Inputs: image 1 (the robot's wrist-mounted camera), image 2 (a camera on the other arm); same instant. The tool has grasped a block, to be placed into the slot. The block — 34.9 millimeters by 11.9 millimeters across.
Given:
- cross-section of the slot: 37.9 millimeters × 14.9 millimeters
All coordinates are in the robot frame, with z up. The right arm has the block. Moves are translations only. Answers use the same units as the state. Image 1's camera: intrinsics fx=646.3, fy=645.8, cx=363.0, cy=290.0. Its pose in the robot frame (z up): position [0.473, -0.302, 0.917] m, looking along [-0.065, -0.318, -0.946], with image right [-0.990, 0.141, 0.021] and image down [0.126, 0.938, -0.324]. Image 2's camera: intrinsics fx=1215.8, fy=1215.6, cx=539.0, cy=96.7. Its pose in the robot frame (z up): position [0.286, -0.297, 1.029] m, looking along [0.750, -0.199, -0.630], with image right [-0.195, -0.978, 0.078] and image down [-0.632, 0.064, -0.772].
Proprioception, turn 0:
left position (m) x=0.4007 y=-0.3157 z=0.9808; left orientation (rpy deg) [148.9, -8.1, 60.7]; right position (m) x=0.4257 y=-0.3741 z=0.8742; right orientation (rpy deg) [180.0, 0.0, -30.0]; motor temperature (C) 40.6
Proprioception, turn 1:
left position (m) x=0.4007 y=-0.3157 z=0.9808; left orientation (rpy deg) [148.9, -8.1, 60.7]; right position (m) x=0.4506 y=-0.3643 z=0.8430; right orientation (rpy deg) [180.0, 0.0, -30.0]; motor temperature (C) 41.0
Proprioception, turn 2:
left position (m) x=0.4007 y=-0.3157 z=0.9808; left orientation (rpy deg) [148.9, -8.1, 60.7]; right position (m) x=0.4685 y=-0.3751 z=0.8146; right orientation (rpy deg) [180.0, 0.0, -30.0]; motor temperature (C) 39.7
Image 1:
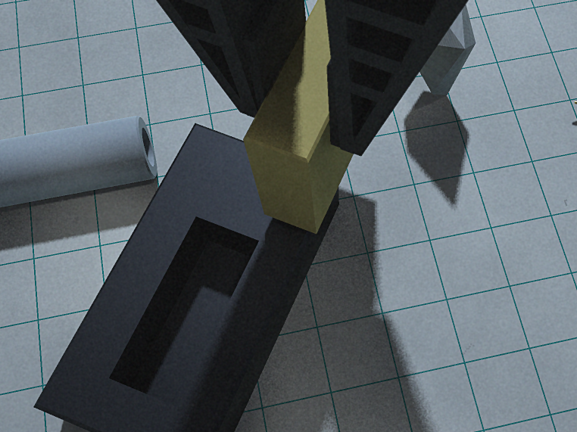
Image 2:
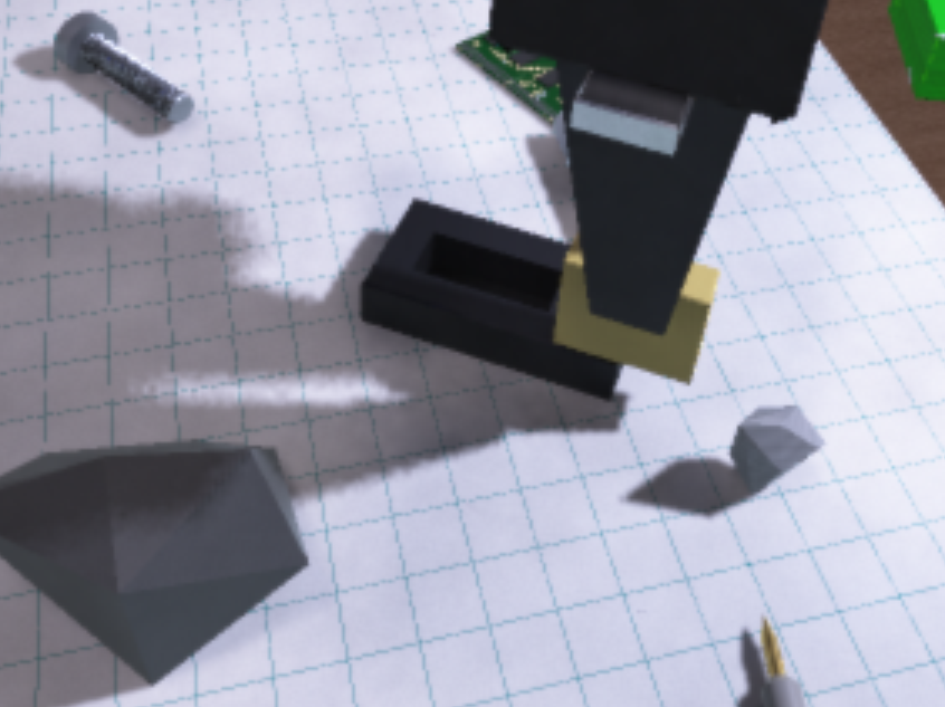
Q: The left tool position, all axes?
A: x=0.4007 y=-0.3157 z=0.9808
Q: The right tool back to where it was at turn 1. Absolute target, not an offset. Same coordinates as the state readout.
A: x=0.4506 y=-0.3643 z=0.8430
